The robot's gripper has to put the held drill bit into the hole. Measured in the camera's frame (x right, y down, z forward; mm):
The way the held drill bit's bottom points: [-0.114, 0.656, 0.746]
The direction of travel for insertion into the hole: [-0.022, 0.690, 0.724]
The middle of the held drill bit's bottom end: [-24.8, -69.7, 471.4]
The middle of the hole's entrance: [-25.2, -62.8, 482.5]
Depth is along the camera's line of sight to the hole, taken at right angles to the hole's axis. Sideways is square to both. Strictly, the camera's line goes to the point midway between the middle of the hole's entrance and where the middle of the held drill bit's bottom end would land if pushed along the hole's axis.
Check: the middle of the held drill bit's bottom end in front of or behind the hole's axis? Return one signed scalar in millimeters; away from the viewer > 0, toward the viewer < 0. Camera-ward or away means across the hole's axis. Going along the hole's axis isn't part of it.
-2.7

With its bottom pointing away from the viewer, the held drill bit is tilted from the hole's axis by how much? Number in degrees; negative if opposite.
2.5

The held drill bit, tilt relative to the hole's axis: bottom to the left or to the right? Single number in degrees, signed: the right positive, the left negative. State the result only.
-5.1
